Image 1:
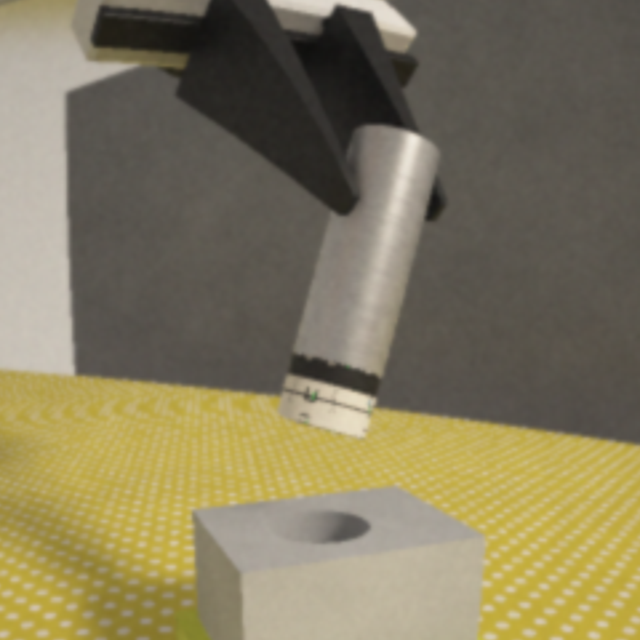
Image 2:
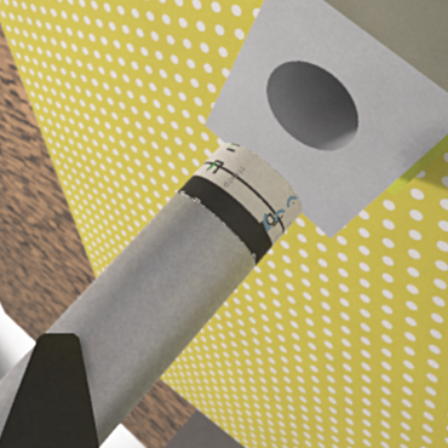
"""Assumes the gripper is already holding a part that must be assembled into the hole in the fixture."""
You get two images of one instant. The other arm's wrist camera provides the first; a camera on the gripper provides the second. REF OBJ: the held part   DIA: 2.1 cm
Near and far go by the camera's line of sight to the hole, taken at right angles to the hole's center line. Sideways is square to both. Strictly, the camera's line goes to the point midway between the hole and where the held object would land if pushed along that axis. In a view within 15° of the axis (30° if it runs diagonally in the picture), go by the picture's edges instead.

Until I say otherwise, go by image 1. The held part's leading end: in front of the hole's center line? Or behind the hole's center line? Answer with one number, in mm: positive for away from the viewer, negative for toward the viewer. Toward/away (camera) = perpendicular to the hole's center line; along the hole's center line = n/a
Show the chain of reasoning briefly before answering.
Image 1: tip at (320, 427), hole at (320, 526)
Image 2: tip at (260, 177), hole at (309, 106)
Let g be the gap along the axis, d the offset away from image 1's camera, and s the offset to the right in image 1
s ≈ 0.1 mm
In image 1 it looks 22.5 mm out along the axis: 0.95 g + 0.33 d = 22.5
In image 2 it looks 4.1 mm across the axis (down is positive): 0.97 d - 0.22 s = 4.1
Solving: g = 22.2 mm, d = 4.2 mm
Answer: 4.2

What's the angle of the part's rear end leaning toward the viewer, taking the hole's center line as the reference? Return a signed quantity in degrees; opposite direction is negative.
-10

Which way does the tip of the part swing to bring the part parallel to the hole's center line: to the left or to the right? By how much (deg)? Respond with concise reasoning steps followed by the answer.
Tip at (320, 427)
50 mm back along its center line: (376, 220)
If it were straight, that would be at (318, 206)
The difference has a component of 59.3 px to the right
At about 4.44 px/mm, that's 59.3 / 4.44 = 13.4 mm
Its rear end leans asin(13.4 / 50) = 16° that way, so its tip points to the left
Answer: Right, 16°
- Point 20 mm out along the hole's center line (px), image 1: (319, 441)
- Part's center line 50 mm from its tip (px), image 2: (90, 368)
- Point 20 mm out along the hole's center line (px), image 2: (256, 154)
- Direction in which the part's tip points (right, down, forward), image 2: [0.69, -0.69, 0.23]
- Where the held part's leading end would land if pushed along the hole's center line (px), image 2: (320, 122)
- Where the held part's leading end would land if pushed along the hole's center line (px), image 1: (320, 520)

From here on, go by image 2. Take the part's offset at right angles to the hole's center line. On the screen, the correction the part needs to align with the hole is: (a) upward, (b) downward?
(a) upward
